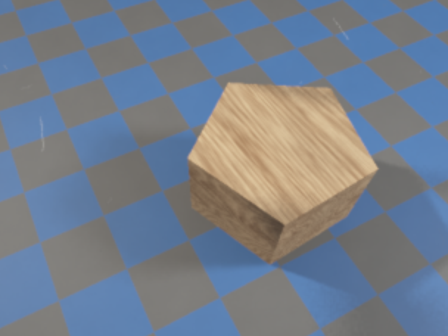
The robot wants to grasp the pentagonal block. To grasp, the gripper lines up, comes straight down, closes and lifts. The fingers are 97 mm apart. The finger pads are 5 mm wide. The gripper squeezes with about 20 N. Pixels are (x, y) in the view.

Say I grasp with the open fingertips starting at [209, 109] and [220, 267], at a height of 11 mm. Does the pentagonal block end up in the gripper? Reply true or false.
false
